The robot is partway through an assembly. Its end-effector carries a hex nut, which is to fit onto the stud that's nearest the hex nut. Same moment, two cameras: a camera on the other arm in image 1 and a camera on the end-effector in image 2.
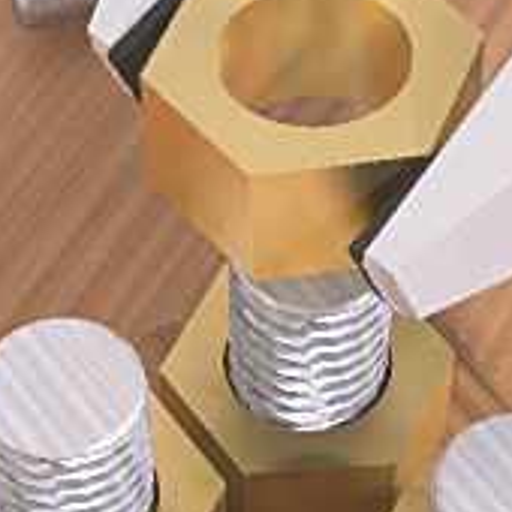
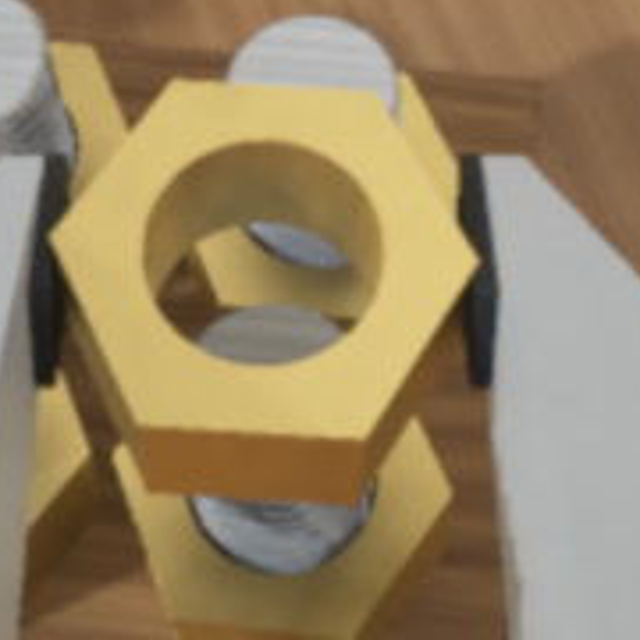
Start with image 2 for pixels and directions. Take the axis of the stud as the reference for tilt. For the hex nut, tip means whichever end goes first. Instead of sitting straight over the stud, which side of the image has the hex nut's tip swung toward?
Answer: Left
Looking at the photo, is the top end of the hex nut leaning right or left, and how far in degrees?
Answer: Right, 3°
